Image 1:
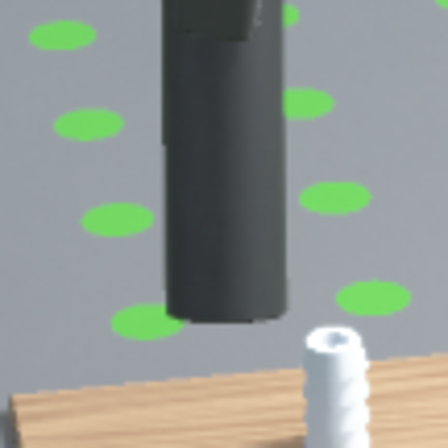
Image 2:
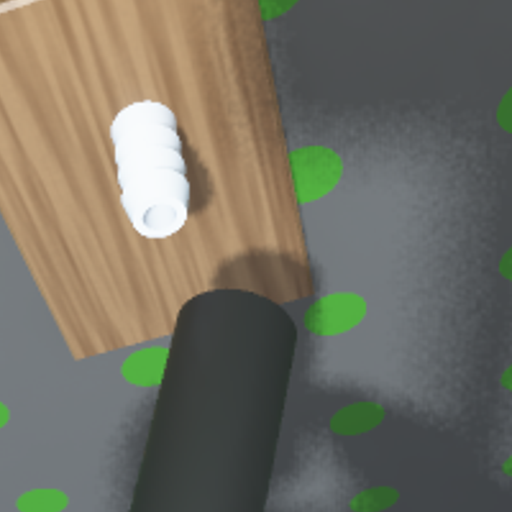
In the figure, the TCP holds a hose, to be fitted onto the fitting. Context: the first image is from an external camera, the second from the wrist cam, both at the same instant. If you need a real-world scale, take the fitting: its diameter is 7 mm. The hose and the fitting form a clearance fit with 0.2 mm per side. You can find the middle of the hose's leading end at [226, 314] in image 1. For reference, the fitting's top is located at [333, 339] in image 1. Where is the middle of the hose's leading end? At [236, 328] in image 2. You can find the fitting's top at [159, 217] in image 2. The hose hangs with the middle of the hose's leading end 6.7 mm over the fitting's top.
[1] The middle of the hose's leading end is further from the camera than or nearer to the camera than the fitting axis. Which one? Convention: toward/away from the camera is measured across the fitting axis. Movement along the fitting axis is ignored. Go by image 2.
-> further
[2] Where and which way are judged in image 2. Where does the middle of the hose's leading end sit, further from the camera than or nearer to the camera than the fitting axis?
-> further
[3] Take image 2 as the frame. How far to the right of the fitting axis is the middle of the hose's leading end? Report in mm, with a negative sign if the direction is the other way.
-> 5.5
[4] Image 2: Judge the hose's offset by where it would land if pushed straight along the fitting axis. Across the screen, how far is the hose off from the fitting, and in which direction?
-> 5.5 mm to the right
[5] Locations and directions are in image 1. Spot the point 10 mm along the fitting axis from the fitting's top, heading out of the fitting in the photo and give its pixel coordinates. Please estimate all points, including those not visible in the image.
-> [330, 255]
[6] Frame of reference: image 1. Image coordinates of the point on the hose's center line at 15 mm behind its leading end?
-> [224, 171]
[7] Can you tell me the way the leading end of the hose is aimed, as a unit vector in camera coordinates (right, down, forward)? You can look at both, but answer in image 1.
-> [0.01, 1.00, 0.08]
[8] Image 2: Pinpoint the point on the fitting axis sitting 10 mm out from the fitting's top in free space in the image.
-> [173, 293]
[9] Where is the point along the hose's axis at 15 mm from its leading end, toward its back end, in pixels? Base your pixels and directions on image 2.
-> [211, 445]
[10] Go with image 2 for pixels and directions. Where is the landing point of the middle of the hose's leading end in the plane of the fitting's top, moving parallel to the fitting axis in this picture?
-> [226, 281]
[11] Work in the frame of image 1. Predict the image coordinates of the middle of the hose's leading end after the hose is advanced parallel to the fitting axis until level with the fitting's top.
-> [228, 370]
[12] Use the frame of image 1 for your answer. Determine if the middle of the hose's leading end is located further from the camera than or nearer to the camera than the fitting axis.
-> nearer
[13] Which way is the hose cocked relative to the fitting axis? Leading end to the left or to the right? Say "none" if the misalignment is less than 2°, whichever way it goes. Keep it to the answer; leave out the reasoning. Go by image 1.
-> none
